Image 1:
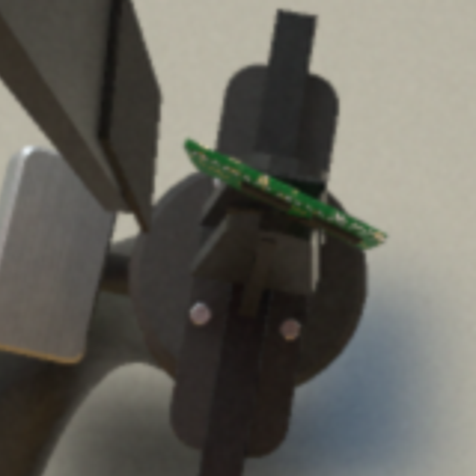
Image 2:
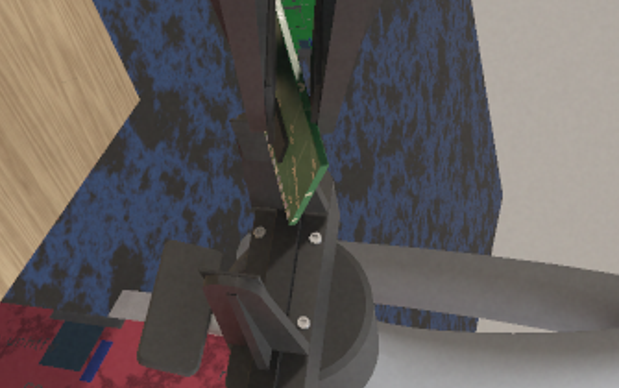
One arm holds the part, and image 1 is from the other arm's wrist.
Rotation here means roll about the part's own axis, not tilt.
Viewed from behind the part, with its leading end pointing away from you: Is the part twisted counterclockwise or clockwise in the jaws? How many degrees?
Counterclockwise, 16°
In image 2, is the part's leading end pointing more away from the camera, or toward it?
Away
